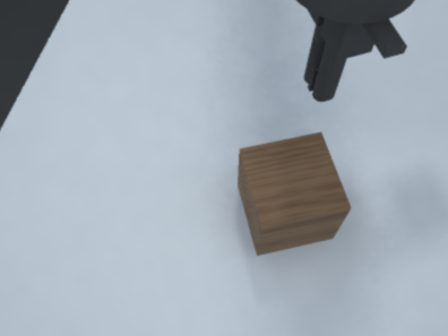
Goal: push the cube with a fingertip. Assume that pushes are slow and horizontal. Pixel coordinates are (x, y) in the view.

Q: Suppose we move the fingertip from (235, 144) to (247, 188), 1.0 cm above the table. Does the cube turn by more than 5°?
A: Yes
